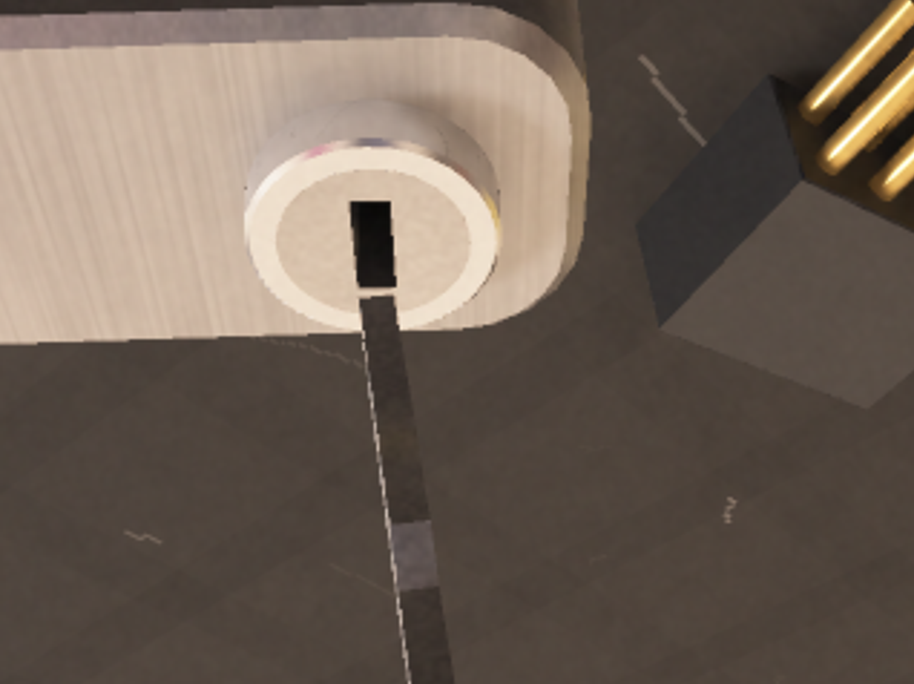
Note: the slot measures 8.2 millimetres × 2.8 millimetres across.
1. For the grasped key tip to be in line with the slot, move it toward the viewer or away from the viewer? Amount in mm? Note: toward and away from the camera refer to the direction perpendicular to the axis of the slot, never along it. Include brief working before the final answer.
Tip at [377, 309], slot at [373, 245]
Gap along the axis ≈ 11.8 mm
Pushed straight in, it lands at [377, 178]
Its miss has a component of 66.9 px toward the viewer
Scale that way ≈ 11.26 px/mm
Offset = 66.9 / 11.26 = 5.9 mm
Answer: Away, 5.9 mm
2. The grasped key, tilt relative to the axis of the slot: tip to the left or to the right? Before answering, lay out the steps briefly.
Tip at [377, 309]
20 mm back along its center line: [415, 573]
If it were straight, that would be at [377, 576]
The difference has a component of 37.9 px to the right
At about 18.26 px/mm, that's 37.9 / 18.26 = 2.1 mm
Its back end leans asin(2.1 / 20) = 6° that way, so its tip points to the left
Answer: Left
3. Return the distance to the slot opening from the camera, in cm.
10.7 cm
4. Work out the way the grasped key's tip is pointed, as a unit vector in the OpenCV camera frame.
[-0.13, -0.83, 0.53]
